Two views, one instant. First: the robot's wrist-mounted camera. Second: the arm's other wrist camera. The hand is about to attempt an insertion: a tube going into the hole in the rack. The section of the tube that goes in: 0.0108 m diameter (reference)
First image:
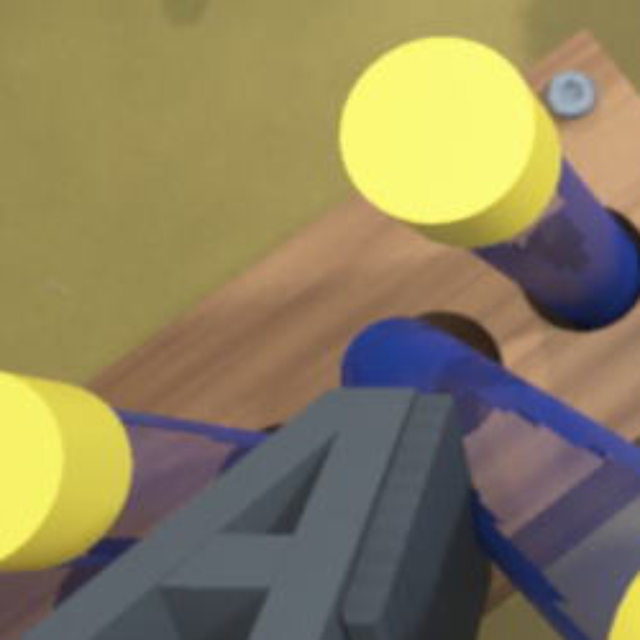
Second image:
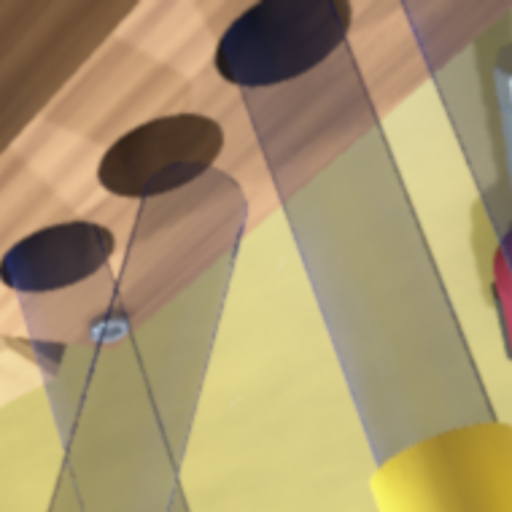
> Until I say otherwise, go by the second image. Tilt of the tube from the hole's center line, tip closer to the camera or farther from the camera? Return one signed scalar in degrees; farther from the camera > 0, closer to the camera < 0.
+16

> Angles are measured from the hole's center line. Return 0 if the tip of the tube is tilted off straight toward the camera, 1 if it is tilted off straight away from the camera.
1

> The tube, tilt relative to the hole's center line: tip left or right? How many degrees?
27° right
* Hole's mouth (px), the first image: (436, 377)
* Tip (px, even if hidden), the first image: (397, 370)
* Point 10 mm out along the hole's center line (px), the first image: (407, 366)
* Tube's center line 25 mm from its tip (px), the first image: (451, 413)
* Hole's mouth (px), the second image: (160, 157)
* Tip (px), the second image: (197, 195)
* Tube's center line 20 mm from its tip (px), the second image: (152, 355)
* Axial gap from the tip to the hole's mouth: 5.6 mm
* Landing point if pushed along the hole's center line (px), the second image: (181, 149)
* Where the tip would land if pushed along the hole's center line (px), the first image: (414, 375)
